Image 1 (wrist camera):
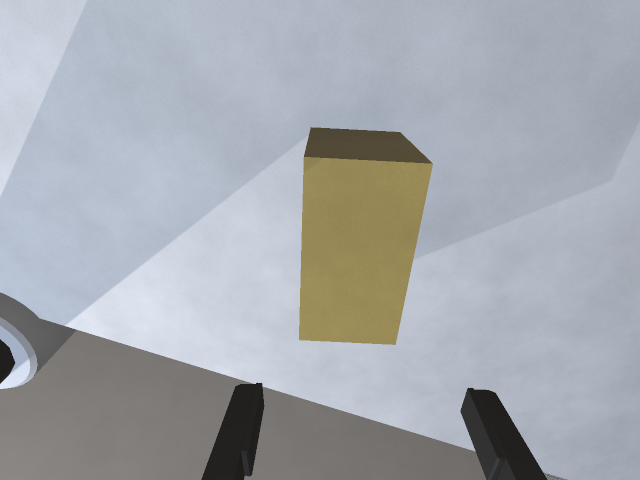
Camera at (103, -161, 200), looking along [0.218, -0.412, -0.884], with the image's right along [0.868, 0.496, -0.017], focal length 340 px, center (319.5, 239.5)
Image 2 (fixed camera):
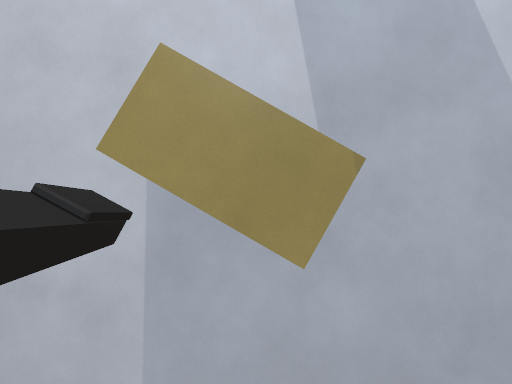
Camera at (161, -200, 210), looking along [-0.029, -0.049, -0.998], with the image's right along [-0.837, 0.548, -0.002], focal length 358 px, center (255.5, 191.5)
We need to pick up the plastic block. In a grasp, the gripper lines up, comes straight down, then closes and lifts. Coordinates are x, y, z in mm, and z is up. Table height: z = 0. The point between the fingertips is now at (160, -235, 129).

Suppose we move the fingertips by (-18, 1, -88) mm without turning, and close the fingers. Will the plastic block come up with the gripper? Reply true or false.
false

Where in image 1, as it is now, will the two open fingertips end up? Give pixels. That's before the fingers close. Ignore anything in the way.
(260, 236) and (378, 238)

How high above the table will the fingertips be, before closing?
41 mm

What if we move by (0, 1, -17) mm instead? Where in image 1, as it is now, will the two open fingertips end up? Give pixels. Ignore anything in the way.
(272, 349) and (447, 353)

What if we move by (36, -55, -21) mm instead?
(291, 450) and (427, 454)

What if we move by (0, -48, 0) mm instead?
(207, 469) and (375, 473)

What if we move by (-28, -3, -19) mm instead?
(196, 322) and (375, 326)

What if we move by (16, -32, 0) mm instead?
(265, 460) and (437, 465)

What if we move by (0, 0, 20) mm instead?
(251, 459) and (490, 466)

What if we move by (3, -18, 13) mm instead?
(241, 468) and (446, 473)

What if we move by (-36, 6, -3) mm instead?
(161, 332) and (376, 337)
